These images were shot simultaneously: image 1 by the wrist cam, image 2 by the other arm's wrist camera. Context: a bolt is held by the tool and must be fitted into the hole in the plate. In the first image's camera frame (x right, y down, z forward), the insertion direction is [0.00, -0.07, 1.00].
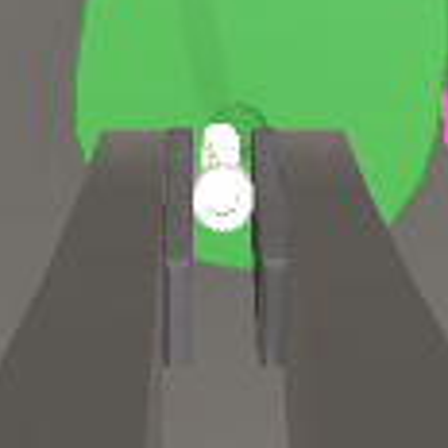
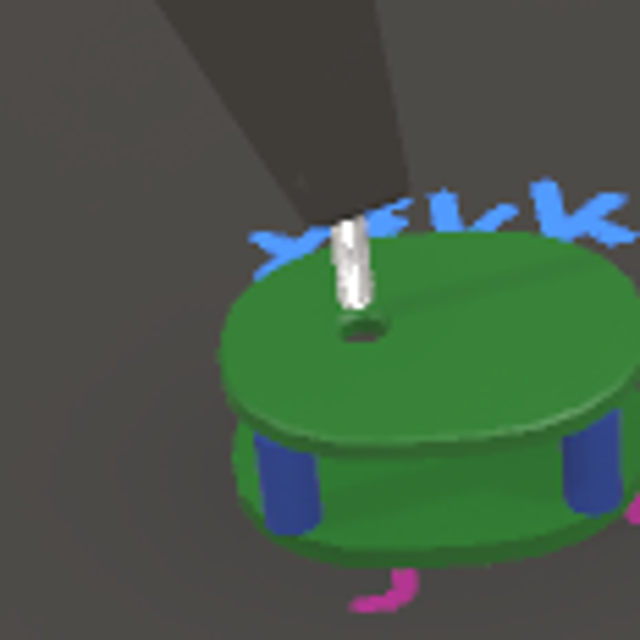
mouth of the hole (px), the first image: [238, 133]
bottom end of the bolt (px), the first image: [219, 138]
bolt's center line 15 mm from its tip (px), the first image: [222, 187]
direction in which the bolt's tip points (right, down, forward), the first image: [0.00, -0.07, 1.00]
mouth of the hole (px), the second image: [361, 325]
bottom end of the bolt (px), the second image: [356, 299]
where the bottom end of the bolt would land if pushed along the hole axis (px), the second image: [357, 316]
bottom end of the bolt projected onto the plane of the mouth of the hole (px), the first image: [219, 134]
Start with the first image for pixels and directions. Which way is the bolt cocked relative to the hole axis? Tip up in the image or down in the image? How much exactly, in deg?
0.0°
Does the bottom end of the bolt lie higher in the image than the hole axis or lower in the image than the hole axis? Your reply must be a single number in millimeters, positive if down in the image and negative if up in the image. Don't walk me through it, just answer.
0.1
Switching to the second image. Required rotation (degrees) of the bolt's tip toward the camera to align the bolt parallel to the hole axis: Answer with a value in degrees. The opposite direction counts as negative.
0.0
